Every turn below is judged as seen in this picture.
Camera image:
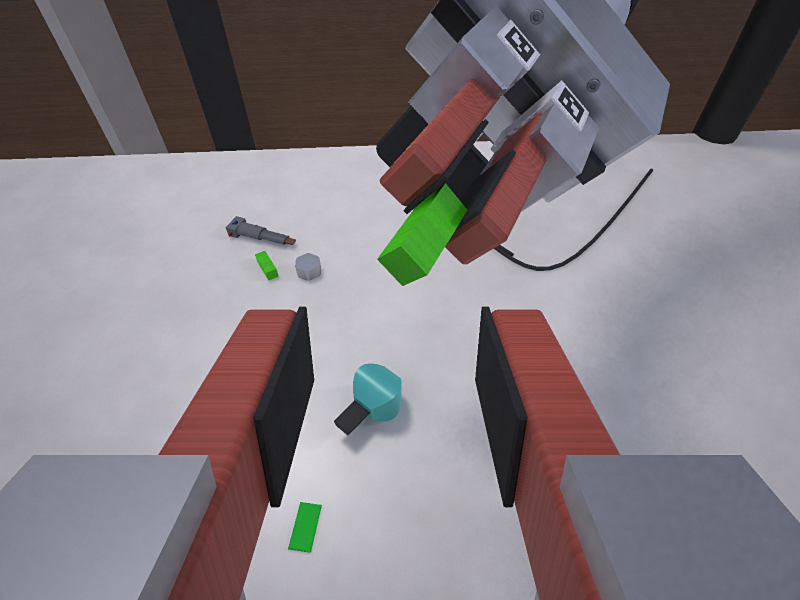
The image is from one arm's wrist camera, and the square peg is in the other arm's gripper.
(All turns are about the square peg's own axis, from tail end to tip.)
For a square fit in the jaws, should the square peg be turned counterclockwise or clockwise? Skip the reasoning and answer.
Counterclockwise
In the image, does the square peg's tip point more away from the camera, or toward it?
Toward
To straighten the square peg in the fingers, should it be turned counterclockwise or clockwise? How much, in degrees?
Counterclockwise, 6 deg
